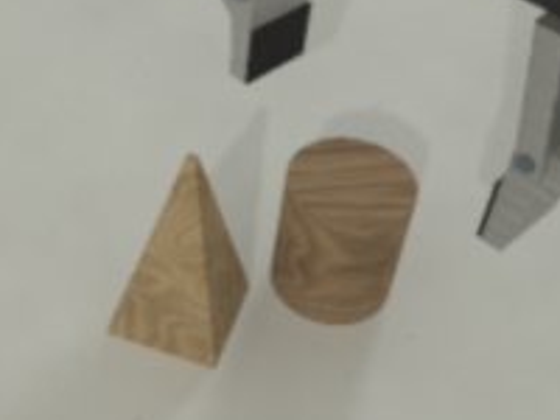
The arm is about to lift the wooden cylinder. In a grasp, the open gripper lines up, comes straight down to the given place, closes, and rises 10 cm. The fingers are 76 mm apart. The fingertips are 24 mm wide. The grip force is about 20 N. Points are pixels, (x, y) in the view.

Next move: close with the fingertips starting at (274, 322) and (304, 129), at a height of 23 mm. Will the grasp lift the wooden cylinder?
Yes.
